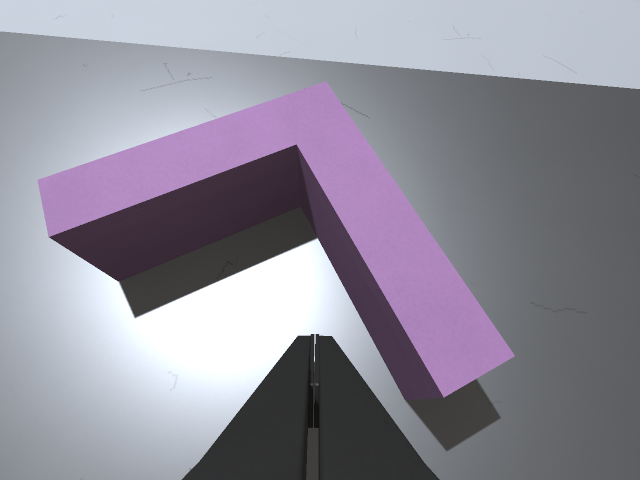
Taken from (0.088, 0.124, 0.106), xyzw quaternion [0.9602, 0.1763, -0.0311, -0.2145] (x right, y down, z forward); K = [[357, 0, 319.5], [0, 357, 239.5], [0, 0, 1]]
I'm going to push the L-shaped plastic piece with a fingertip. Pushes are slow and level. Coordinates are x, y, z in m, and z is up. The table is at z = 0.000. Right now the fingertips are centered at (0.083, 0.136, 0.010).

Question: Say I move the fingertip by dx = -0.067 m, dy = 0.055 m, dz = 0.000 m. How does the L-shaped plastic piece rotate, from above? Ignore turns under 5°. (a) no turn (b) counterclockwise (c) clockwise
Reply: c
